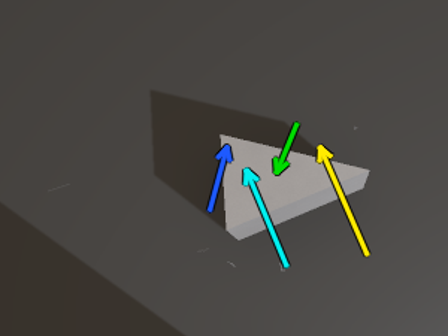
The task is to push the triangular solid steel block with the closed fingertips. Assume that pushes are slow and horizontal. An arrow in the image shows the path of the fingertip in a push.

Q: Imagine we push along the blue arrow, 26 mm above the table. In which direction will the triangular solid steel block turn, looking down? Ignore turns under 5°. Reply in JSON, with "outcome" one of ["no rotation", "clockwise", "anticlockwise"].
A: {"outcome": "clockwise"}
